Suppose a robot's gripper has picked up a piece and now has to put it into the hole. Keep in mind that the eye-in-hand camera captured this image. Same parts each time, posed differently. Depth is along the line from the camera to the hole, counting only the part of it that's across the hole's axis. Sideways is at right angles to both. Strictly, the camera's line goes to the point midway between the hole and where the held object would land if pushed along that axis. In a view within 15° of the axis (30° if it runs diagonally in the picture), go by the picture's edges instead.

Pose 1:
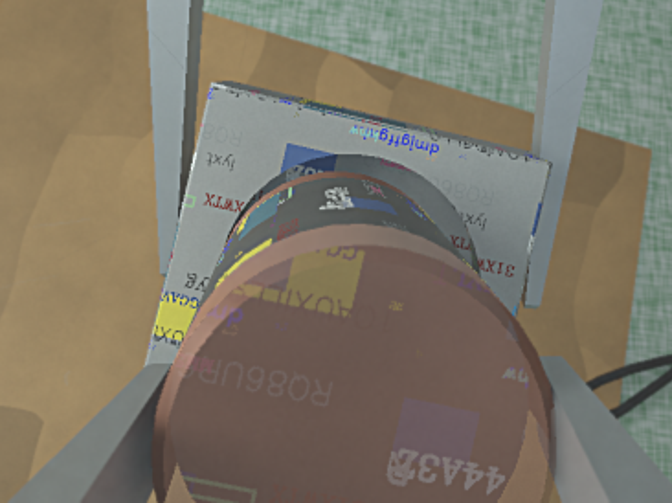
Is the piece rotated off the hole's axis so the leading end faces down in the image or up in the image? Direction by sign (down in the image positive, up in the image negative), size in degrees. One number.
1
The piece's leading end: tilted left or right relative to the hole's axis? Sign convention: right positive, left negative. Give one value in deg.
-5

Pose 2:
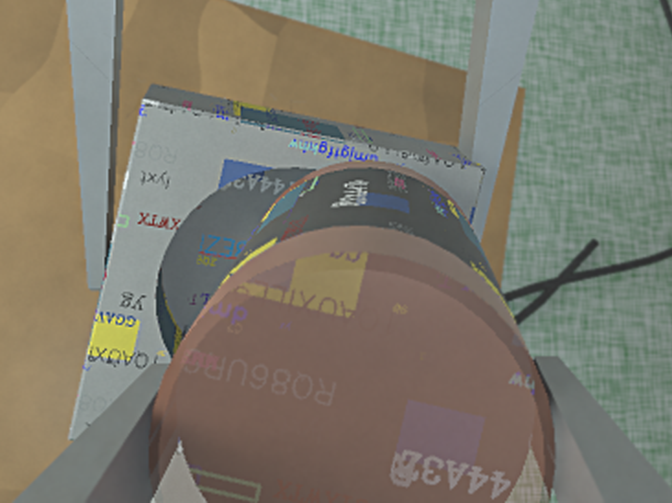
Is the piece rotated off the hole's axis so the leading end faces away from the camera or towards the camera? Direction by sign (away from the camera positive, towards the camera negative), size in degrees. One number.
8
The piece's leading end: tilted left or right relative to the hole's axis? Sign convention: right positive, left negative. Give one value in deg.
8

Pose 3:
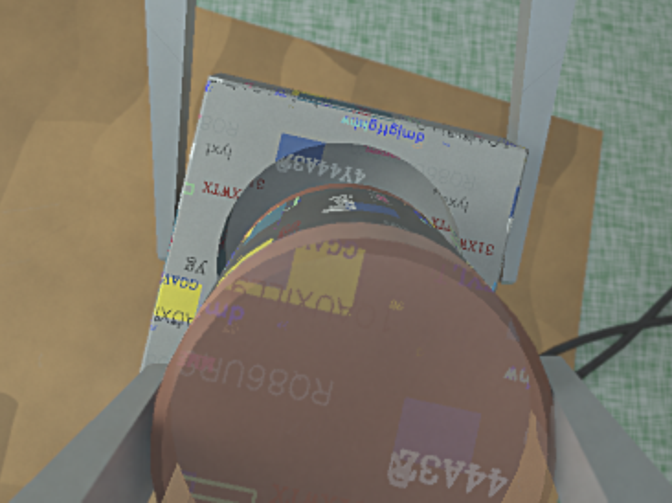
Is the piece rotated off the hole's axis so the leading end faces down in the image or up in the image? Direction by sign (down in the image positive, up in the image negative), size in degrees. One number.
4
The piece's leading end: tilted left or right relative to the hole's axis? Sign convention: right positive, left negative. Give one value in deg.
0

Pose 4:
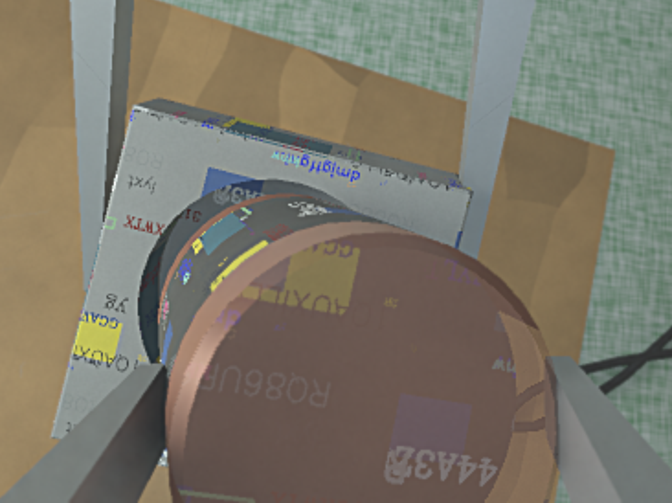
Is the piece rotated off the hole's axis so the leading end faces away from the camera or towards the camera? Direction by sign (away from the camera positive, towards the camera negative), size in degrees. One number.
12
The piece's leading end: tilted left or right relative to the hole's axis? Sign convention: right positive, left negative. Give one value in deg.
-12

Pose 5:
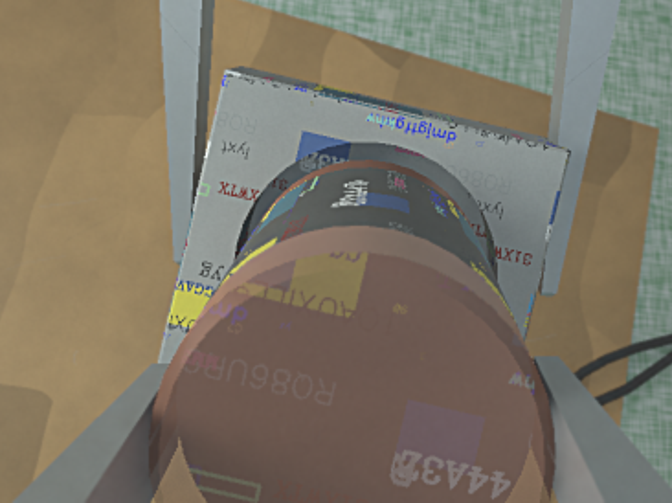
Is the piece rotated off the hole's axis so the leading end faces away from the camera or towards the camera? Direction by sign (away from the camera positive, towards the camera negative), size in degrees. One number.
0
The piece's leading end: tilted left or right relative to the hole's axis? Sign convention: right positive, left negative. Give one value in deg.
0

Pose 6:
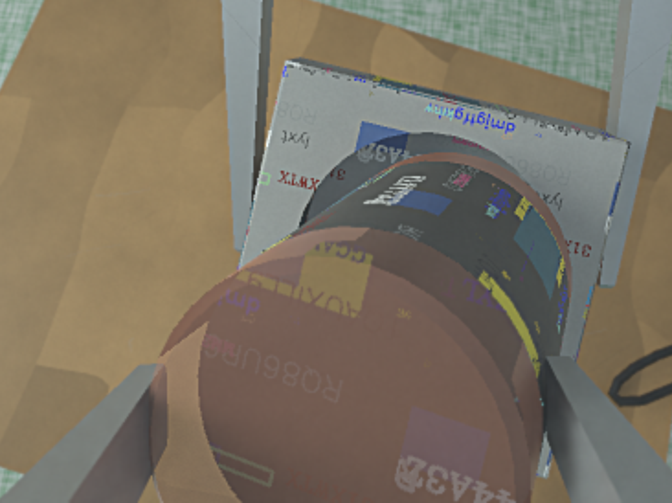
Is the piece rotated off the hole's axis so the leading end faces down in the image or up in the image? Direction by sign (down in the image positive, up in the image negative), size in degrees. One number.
-2
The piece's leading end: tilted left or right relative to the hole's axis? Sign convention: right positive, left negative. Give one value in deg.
13

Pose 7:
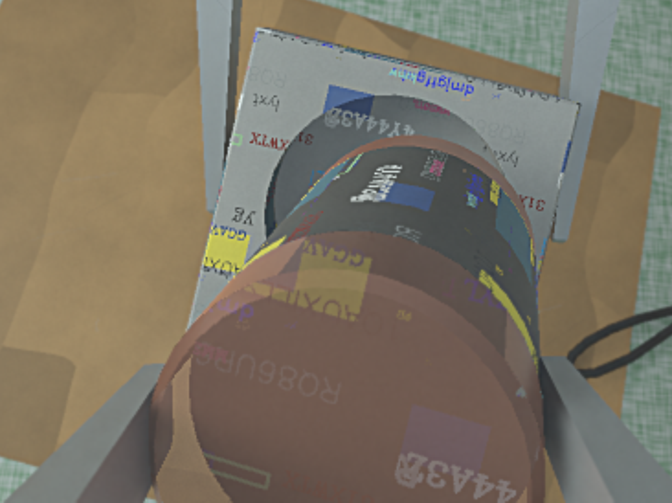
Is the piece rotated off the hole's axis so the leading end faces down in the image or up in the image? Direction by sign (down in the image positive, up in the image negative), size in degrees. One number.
-5
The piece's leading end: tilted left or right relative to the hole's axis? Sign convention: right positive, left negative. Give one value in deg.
9

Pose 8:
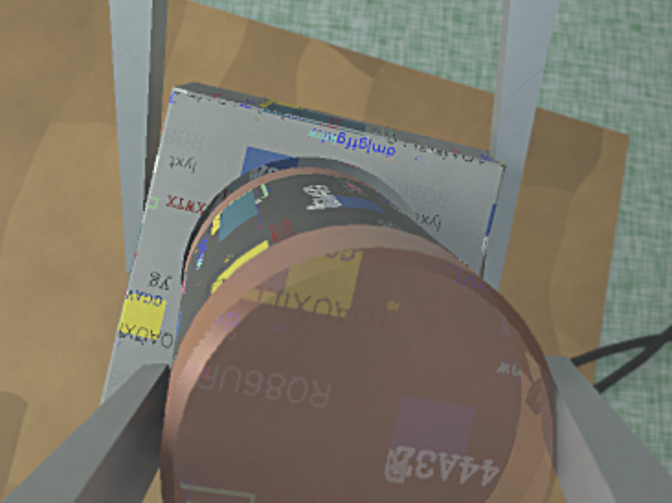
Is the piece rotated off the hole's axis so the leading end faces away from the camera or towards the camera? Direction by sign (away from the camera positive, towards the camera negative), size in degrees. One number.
5
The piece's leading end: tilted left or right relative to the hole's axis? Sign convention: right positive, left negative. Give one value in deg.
-10
